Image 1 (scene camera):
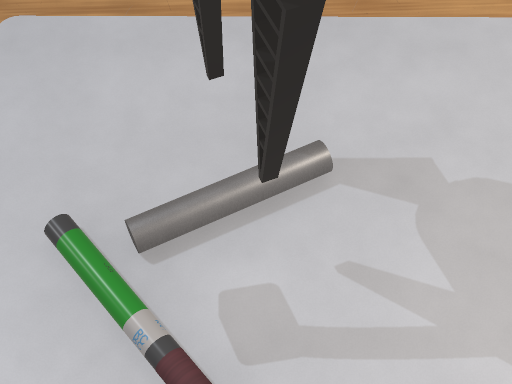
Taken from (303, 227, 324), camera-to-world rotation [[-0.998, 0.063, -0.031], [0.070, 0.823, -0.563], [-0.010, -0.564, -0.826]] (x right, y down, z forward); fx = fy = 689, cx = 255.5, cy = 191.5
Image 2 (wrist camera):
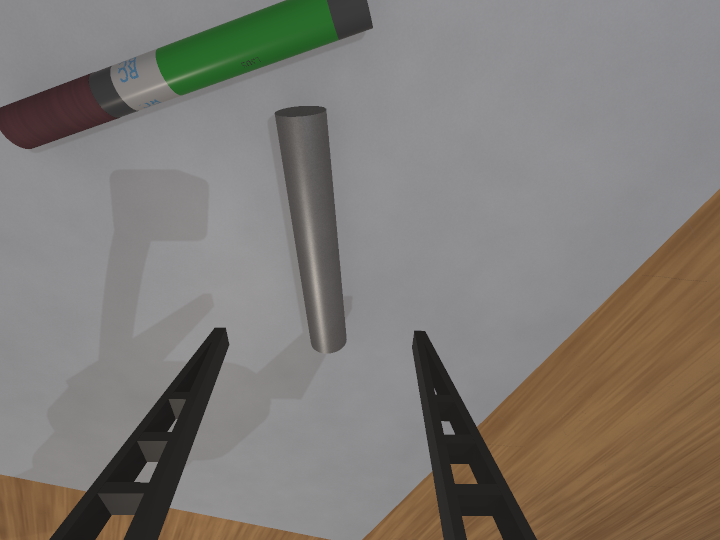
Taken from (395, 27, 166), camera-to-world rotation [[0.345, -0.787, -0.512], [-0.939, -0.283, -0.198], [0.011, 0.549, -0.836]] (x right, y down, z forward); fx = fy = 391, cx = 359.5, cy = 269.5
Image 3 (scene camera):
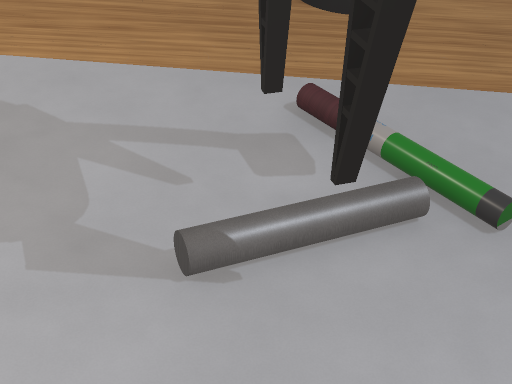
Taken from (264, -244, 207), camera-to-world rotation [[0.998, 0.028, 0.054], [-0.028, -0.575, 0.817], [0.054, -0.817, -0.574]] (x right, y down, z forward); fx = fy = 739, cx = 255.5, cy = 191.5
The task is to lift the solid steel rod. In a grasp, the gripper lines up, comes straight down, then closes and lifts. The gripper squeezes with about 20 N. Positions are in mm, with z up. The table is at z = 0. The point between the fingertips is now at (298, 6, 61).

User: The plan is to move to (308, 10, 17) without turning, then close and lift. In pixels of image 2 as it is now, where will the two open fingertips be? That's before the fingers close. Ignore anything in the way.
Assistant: (248, 249) and (401, 253)

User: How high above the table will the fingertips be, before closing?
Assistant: 17 mm

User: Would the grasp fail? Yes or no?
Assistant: Yes
